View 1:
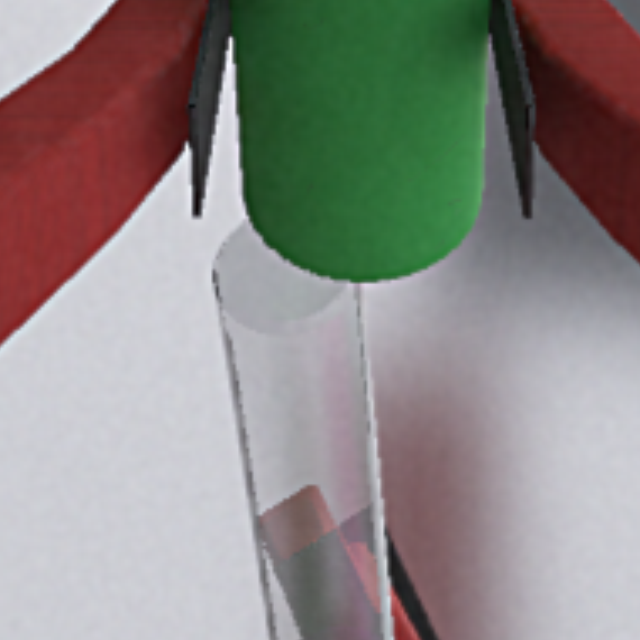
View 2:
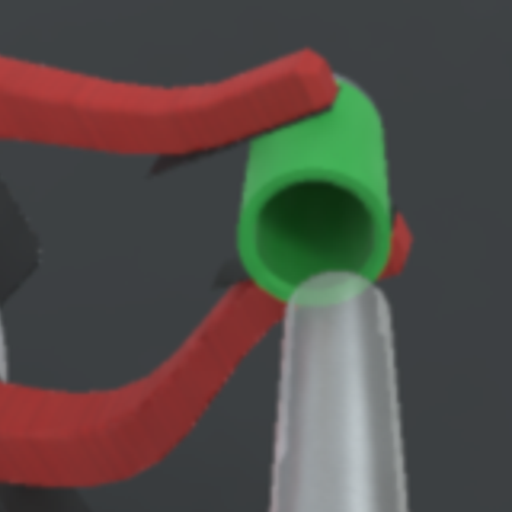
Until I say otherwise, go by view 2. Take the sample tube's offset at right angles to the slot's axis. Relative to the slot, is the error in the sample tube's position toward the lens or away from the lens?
Away from the lens
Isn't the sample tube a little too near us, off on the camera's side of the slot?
No
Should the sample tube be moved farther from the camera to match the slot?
No
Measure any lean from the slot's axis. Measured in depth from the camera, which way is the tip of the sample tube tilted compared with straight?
Away from the camera
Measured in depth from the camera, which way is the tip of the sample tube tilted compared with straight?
Away from the camera
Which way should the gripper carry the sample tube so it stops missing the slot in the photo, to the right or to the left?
It should carry it to the left.
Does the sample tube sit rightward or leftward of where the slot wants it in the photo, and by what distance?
Rightward, 3.4 mm
